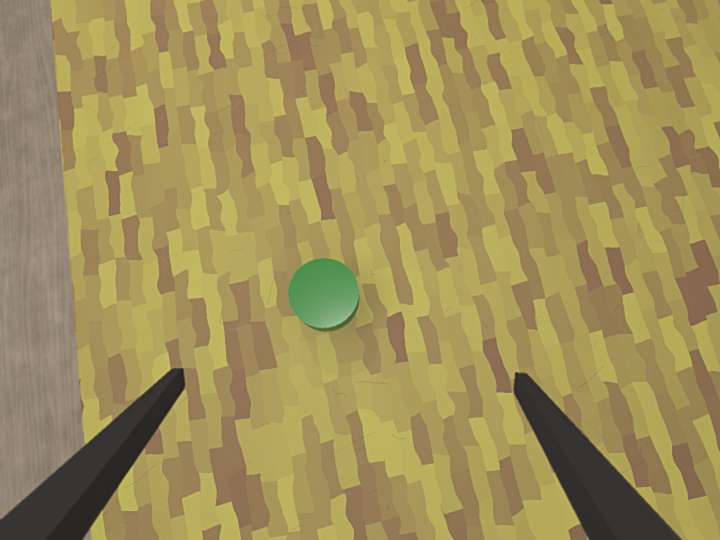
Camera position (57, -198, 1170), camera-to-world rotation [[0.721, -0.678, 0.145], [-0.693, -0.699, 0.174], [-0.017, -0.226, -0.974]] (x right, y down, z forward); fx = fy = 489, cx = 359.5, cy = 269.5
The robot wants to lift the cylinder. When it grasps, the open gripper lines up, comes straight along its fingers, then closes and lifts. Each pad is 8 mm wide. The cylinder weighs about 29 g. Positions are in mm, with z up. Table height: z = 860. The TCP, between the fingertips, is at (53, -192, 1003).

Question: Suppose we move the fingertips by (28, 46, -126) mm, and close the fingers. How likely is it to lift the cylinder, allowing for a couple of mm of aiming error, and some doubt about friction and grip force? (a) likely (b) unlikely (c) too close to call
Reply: a

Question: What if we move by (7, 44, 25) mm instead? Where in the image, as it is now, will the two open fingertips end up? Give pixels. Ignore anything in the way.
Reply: (81, 250) and (444, 253)

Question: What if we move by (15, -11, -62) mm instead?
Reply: (275, 373) and (515, 376)
